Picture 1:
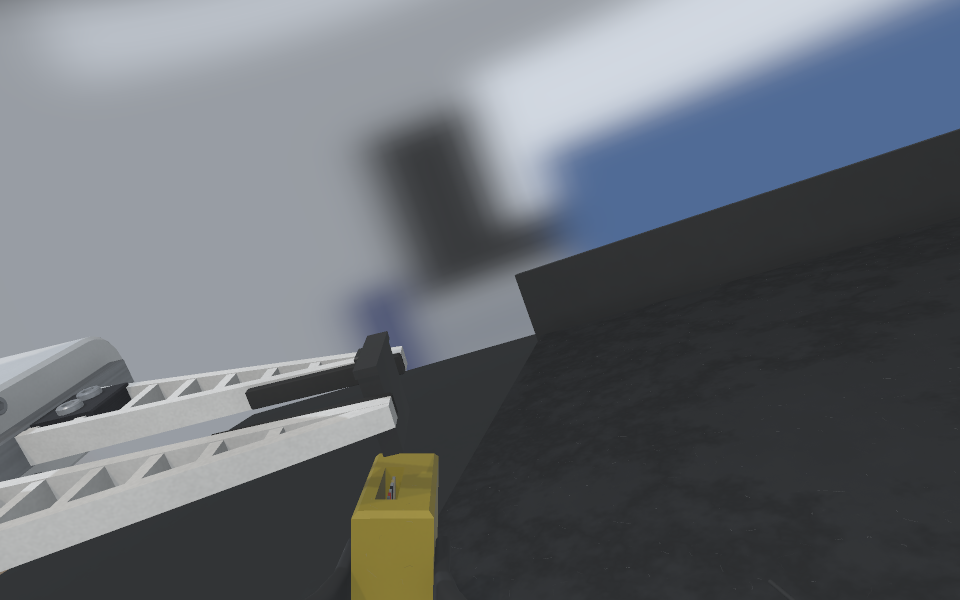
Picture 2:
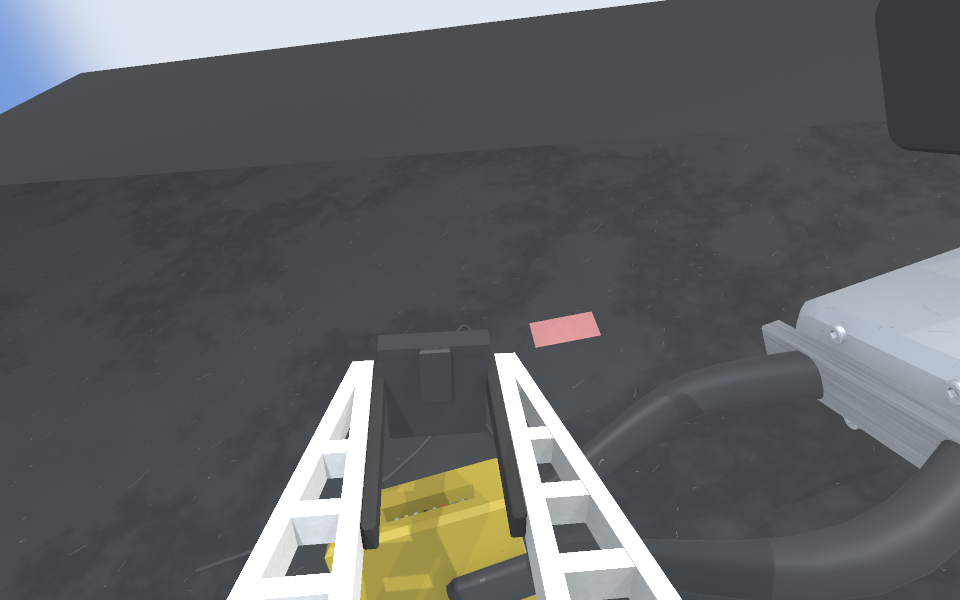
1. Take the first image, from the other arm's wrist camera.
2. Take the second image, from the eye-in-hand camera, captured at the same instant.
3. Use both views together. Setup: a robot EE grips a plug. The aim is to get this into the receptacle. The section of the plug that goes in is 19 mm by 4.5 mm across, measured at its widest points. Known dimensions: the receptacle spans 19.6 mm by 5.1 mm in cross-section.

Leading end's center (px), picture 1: (397, 432)
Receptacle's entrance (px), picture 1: (390, 482)
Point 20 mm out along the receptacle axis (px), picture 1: (391, 402)
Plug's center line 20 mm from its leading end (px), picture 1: (373, 356)
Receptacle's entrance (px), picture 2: (427, 503)
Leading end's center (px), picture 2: (437, 428)
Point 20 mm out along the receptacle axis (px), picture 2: (399, 418)
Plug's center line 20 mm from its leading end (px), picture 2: (434, 347)
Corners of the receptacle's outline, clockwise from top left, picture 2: (382, 509), (473, 483), (475, 497), (380, 524)
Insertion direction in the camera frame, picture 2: [0.25, 0.93, 0.28]
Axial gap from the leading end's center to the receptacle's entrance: 14.5 mm
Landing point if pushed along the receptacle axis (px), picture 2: (456, 489)
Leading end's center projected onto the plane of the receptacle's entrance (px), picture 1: (397, 492)
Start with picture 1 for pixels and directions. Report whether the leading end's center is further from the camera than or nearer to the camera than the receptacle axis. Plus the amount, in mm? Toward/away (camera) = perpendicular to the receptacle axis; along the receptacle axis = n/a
Nearer, 6.4 mm
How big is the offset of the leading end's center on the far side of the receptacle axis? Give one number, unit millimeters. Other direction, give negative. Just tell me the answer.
-6.4
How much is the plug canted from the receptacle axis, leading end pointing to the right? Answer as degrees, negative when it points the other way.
16
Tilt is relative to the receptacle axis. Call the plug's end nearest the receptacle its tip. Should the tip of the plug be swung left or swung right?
It should be swung left.
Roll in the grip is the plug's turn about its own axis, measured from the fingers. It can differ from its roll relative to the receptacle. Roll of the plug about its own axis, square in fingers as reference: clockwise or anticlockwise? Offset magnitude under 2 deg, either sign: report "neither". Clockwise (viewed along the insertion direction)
neither
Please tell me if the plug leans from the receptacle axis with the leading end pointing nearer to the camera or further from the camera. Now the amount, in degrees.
Further, 12 deg
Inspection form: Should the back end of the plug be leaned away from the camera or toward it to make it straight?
The back end should be leaned 12° away from the camera.
